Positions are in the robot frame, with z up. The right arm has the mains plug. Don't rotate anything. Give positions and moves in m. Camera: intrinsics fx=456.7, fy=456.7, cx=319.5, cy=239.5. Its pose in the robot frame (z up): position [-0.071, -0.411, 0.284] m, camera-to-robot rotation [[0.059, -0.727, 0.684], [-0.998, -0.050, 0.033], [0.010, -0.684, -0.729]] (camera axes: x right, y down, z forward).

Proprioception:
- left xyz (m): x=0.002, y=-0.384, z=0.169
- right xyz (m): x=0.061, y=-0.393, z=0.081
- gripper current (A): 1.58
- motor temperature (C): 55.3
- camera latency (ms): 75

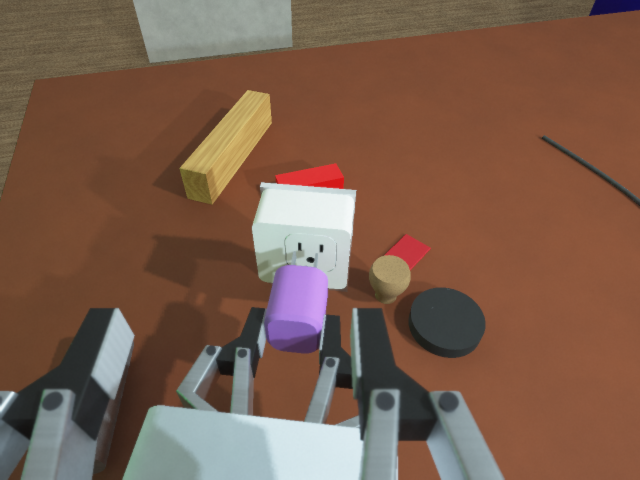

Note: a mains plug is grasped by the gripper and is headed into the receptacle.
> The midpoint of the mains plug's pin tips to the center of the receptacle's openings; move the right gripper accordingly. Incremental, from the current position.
x=0.005, y=-0.002, z=0.001
